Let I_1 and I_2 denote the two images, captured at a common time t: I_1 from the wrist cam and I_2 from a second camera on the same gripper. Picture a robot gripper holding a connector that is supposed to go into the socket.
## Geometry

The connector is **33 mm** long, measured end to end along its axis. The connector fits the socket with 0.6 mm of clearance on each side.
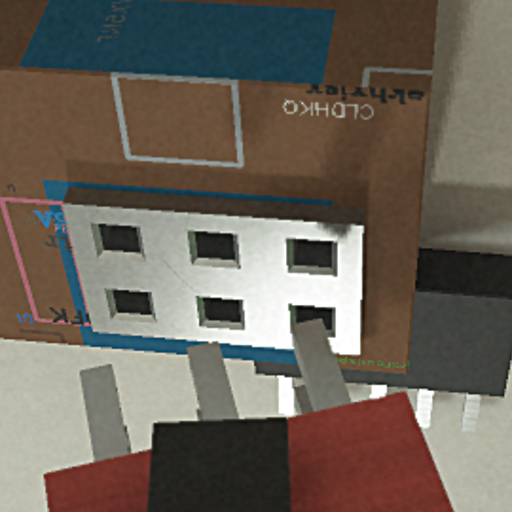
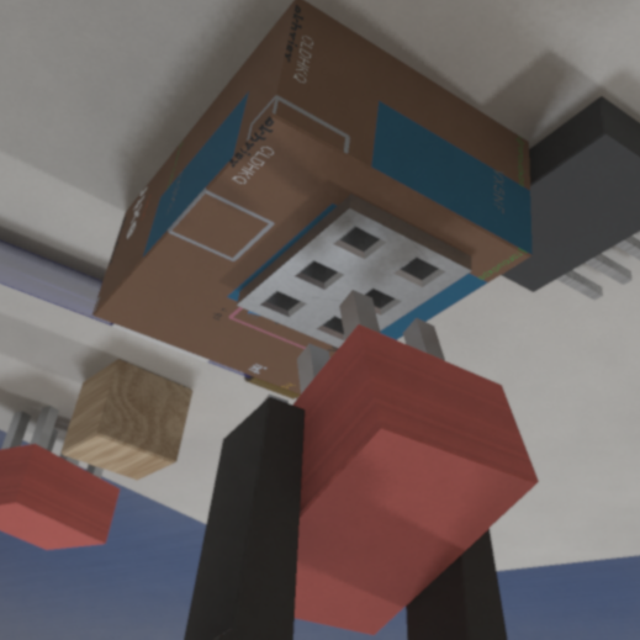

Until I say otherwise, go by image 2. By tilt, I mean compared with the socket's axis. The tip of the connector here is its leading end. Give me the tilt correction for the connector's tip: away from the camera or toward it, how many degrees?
Toward the camera, 19°
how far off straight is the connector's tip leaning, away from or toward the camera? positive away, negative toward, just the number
+19°
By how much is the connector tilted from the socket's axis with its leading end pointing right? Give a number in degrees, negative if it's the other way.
-12
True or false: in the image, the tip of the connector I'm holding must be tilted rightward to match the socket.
True
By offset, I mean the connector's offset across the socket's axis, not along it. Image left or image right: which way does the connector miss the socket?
Image right
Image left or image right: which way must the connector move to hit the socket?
Image left
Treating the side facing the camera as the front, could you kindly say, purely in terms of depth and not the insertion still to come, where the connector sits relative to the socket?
In front of it
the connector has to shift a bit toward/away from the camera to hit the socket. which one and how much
away, 1.4 mm
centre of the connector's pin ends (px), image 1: (207, 385)
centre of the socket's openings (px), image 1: (217, 282)
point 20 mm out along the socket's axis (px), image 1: (187, 412)
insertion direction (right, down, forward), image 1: [0.13, -0.73, 0.67]
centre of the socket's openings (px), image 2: (348, 288)
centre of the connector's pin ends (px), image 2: (344, 367)
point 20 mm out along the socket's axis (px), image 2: (336, 393)
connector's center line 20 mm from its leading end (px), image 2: (362, 465)
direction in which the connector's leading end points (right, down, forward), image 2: [-0.17, -0.60, 0.78]
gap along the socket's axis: 15.9 mm
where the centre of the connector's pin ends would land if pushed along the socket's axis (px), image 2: (354, 285)
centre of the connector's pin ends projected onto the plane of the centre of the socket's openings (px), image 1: (230, 284)
